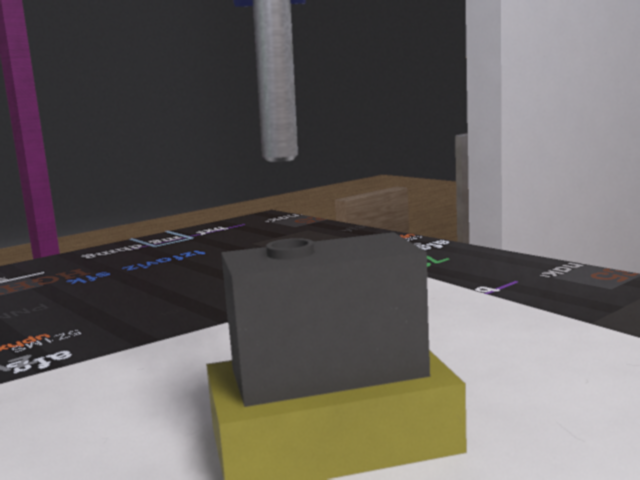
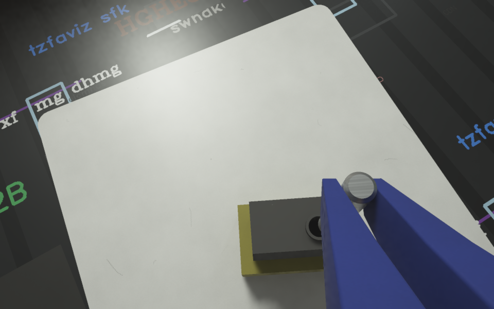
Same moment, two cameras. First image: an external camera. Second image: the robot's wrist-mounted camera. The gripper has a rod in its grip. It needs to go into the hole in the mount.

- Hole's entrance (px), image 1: x=289, y=244
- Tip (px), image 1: x=280, y=159
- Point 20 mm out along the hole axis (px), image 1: x=285, y=190
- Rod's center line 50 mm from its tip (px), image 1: x=272, y=17
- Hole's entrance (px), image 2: x=319, y=226
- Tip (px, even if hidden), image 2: x=329, y=225
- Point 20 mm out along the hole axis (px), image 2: x=324, y=220
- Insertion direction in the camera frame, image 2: [0.04, 0.36, 0.93]
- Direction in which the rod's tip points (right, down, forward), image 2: [0.06, 0.36, 0.93]
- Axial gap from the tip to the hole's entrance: 3.08 cm
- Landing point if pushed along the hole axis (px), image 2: x=320, y=233
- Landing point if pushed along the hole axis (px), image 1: x=286, y=241
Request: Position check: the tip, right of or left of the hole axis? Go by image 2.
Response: Right
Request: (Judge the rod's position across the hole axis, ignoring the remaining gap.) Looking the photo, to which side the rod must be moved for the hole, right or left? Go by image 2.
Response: Left
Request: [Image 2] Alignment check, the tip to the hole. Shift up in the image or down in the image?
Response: Up
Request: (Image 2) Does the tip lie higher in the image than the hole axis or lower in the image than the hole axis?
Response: Lower
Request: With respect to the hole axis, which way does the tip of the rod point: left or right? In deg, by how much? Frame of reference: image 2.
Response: Right, 1.2°
